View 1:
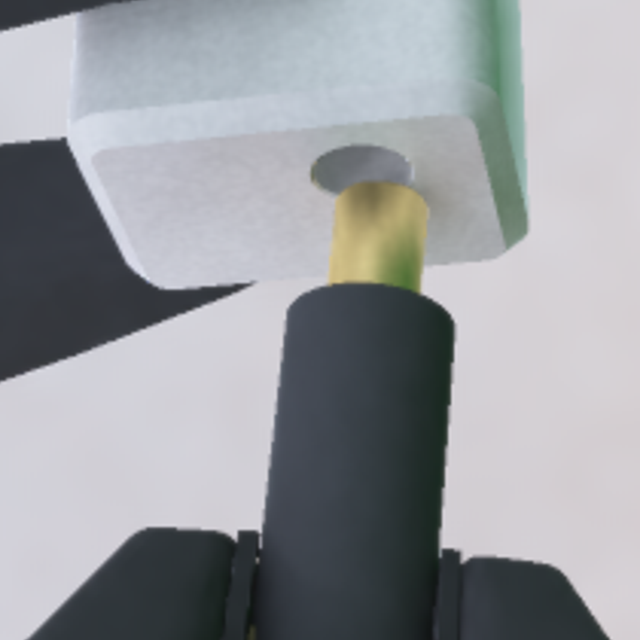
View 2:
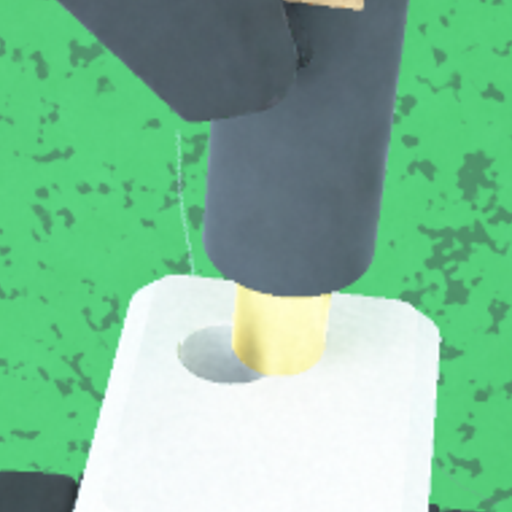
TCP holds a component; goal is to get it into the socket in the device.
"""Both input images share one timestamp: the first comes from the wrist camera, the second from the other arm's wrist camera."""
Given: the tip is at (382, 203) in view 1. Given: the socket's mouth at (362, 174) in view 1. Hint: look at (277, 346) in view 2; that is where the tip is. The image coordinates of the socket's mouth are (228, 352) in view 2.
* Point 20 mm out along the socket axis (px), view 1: (361, 421)
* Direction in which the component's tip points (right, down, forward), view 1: [0.08, -0.86, 0.51]
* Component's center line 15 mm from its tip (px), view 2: (294, 183)
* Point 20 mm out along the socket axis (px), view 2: (245, 116)
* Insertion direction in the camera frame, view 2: [-0.06, 0.82, 0.57]
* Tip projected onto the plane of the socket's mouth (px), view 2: (277, 350)
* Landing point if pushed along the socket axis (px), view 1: (382, 198)
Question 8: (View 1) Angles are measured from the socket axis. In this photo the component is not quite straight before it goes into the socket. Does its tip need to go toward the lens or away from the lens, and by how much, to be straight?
Away from the lens, 2°
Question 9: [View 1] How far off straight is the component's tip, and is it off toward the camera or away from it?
2°, toward the camera
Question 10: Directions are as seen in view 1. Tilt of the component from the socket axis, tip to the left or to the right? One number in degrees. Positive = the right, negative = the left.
5
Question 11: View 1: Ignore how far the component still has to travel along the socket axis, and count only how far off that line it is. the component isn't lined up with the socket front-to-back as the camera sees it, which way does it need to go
forward, toward the camera
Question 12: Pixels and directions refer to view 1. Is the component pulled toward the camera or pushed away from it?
pushed
